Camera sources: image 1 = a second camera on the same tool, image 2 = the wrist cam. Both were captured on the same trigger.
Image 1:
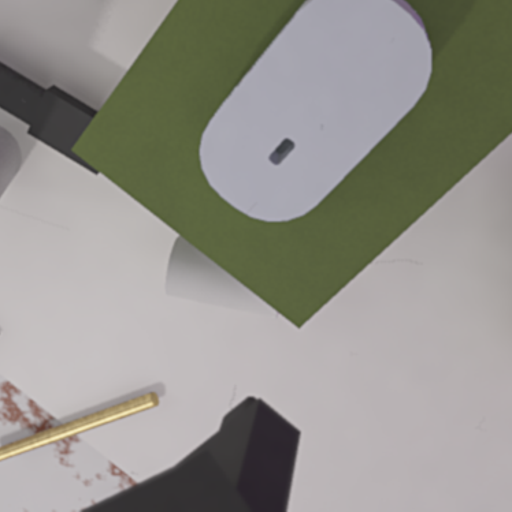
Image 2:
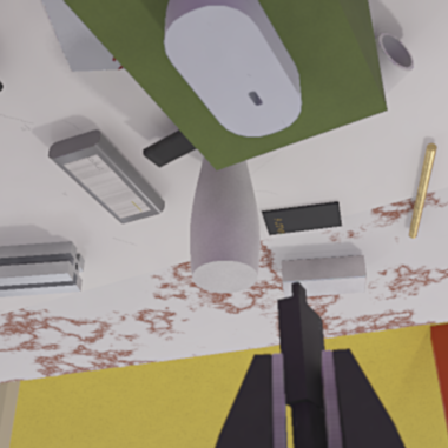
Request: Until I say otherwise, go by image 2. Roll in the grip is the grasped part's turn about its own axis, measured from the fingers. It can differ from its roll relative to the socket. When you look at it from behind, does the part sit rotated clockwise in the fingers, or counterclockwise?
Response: counterclockwise

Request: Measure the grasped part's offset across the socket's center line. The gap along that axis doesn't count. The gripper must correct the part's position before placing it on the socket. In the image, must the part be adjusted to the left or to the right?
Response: To the left

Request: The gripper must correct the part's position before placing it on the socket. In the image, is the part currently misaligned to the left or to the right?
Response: To the right
